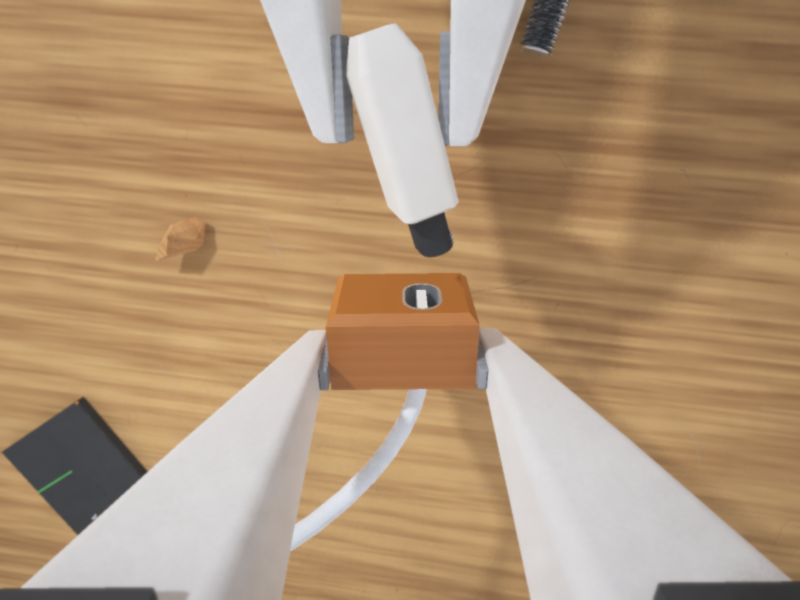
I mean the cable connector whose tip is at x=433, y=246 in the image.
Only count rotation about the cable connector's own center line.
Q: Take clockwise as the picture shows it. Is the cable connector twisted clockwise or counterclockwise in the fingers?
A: counterclockwise
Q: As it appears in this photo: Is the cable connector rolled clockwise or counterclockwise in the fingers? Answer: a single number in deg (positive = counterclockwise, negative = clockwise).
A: 31.3
